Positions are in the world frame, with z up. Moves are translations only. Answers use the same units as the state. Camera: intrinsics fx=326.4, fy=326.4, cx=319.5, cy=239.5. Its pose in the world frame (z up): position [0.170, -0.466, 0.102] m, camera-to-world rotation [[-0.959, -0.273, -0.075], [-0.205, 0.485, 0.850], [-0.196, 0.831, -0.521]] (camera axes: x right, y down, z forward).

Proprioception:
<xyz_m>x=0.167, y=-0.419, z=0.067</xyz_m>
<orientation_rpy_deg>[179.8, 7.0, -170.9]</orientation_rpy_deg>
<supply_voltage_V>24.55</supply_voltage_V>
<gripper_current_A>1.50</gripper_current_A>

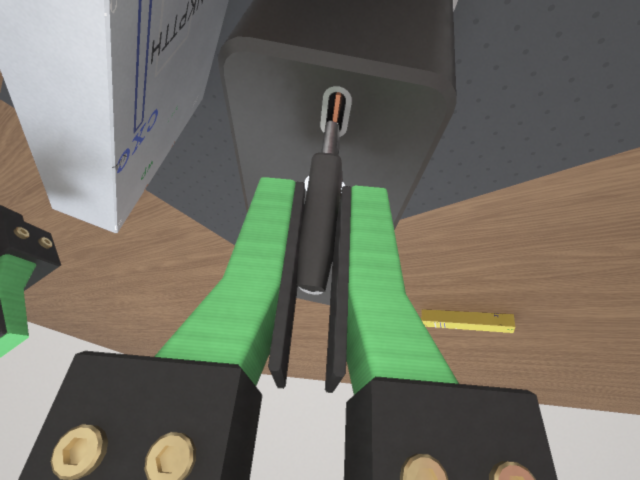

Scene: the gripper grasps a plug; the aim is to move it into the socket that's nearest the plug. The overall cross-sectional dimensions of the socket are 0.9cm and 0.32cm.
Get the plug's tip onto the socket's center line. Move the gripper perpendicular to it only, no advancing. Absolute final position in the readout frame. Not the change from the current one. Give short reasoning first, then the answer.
Now at x=0.167, y=-0.419, z=0.067
Move by x=0.001, y=-0.003, z=0.000
x: 0.167 + 0.001 = 0.168
y: -0.419 - 0.003 = -0.422
z: 0.067 + 0.000 = 0.067
Final answer: x=0.168, y=-0.422, z=0.067

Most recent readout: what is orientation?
[179.8, 7.0, -170.9]
